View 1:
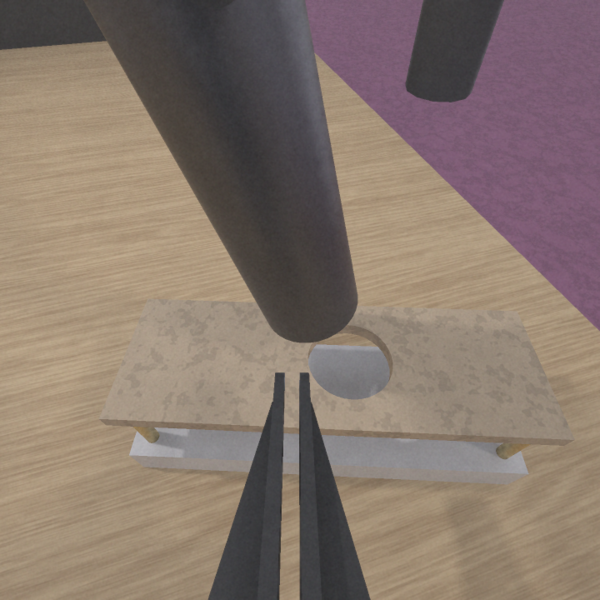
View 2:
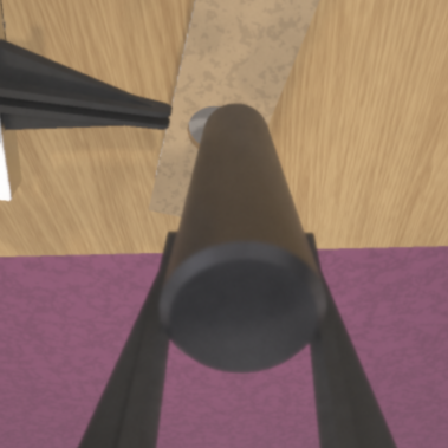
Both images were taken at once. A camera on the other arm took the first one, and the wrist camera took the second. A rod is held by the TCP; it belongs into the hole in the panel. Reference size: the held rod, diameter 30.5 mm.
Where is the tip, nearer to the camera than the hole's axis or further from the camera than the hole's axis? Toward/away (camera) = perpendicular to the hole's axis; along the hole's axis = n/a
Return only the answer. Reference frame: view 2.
Nearer
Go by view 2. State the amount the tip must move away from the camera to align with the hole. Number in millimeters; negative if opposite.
13
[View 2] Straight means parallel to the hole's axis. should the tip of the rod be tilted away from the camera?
no
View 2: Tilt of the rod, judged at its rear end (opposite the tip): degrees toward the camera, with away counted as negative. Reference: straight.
14°
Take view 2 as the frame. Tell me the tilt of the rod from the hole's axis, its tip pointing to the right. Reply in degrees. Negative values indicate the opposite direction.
0
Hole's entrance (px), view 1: (350, 359)
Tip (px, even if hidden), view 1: (311, 305)
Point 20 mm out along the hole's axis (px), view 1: (357, 327)
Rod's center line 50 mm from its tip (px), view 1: (263, 173)
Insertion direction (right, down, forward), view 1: [0.00, 0.63, 0.77]
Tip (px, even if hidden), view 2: (236, 134)
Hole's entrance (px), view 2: (216, 131)
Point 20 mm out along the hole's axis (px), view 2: (214, 152)
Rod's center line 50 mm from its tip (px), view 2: (237, 179)
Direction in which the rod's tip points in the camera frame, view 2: [-0.04, -0.37, 0.93]
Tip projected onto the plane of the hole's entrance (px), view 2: (236, 111)
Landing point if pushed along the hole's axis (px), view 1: (309, 342)
